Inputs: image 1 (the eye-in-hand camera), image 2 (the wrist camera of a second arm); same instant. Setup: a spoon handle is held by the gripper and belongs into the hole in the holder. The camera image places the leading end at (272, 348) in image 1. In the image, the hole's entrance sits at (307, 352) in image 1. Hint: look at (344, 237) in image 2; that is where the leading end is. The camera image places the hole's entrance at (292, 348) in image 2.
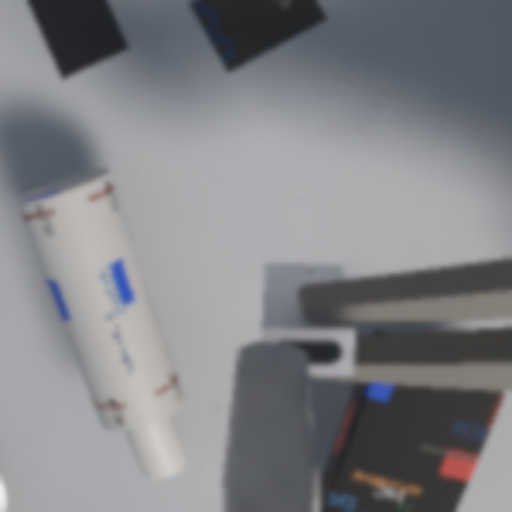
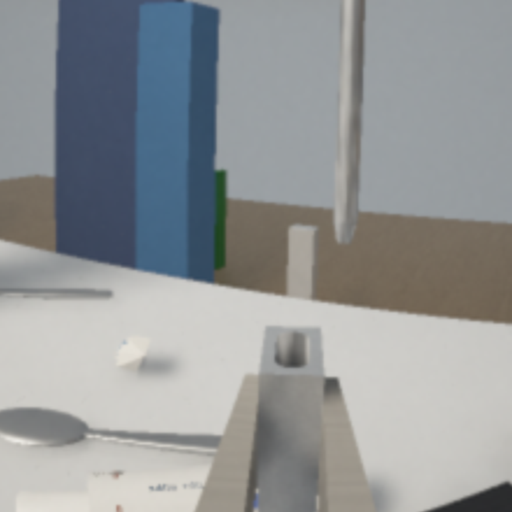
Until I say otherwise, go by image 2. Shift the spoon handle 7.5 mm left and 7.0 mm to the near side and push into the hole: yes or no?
No. Twist the spoon handle 4° counterclockwise, as seen from its rear end. Then make that move, and guide it straight in.
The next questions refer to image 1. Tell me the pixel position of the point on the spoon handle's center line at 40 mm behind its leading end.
(269, 462)
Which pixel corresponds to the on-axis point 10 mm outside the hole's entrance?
(308, 373)
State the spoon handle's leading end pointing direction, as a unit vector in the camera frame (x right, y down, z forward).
[0.03, -0.19, 0.98]
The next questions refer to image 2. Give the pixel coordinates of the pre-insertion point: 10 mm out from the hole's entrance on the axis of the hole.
(294, 290)
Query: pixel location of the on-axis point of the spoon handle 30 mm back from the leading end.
(351, 48)
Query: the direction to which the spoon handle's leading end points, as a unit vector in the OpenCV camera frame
[-0.02, 1.00, 0.08]
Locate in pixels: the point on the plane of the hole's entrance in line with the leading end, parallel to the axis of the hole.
(339, 333)
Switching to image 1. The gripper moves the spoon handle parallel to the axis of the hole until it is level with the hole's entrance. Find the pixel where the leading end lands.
(273, 313)
